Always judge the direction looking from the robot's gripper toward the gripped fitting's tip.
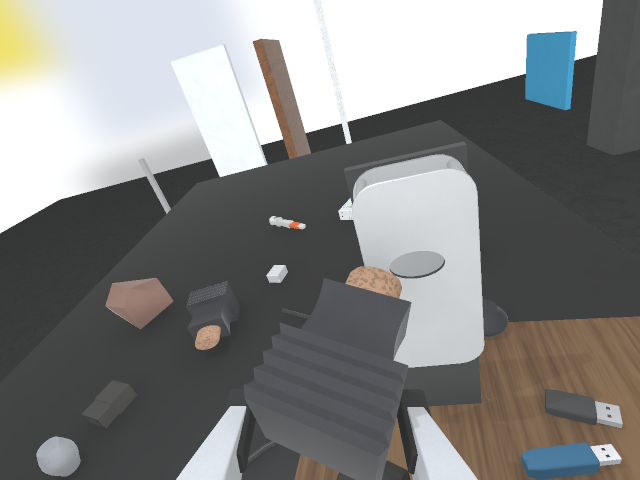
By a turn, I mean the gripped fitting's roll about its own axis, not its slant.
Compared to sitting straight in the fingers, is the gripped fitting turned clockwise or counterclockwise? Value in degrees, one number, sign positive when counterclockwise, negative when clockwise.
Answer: 3
